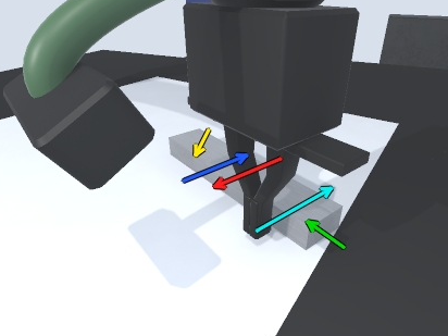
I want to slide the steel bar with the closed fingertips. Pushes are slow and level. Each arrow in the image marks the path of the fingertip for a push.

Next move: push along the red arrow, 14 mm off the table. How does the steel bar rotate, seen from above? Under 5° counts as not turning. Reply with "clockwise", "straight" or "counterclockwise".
clockwise
